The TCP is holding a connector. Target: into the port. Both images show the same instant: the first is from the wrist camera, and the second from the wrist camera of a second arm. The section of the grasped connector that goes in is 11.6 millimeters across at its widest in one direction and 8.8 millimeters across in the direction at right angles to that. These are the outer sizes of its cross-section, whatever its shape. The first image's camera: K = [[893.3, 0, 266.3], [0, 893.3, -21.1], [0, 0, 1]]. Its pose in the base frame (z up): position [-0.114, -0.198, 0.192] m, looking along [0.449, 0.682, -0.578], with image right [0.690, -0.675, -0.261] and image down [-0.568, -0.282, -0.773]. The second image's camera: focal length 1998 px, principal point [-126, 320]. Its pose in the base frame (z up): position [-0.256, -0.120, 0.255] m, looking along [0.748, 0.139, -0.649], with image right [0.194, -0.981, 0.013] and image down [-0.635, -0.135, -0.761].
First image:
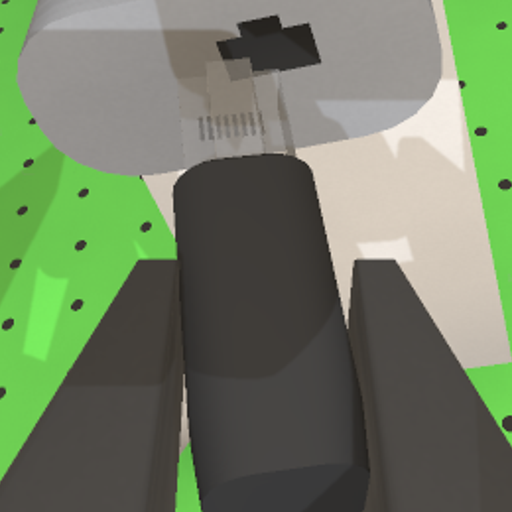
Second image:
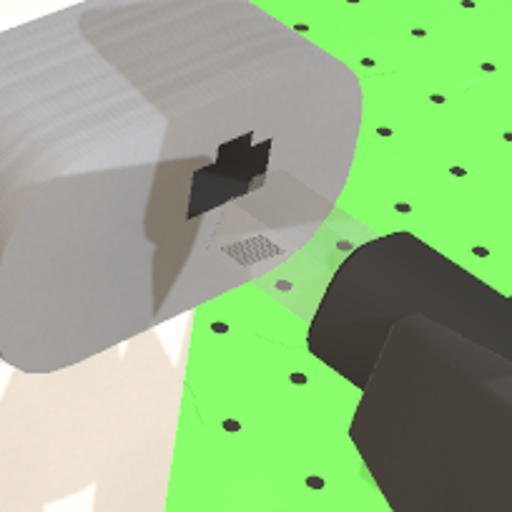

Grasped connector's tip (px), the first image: [228, 92]
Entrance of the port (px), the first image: [269, 52]
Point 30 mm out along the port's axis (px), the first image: [269, 258]
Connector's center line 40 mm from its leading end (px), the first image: [278, 444]
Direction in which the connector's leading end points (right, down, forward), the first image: [-0.14, -0.63, 0.77]
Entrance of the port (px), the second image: [229, 178]
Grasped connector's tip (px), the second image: [247, 214]
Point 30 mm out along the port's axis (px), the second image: [426, 324]
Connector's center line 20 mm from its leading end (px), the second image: [393, 315]
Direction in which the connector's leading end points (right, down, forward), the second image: [-0.66, -0.55, 0.51]
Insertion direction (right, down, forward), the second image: [-0.57, -0.54, 0.62]
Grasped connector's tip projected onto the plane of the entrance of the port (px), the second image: [201, 179]
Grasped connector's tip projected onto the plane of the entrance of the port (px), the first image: [230, 49]
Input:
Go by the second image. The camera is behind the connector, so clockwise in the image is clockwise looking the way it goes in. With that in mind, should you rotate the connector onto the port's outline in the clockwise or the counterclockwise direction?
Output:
Rotate it in the counterclockwise direction.
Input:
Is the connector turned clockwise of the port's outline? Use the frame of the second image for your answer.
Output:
Yes.
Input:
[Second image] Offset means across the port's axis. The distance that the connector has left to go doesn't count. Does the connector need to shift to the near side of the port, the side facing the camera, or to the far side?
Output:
far
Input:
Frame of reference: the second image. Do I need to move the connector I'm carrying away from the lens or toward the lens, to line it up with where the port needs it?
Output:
I need to move it away from the lens.
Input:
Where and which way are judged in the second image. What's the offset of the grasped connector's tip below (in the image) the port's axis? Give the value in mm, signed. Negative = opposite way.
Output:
1.9
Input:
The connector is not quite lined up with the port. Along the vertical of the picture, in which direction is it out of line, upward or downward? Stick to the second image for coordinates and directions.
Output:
Downward
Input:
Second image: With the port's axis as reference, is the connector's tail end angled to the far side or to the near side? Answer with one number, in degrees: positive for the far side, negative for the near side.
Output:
8
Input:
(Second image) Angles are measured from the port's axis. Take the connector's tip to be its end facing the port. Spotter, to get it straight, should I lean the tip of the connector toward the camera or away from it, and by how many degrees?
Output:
Away from the camera, 8°
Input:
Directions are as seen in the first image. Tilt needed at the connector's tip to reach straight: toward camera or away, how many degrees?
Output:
Away, 2°
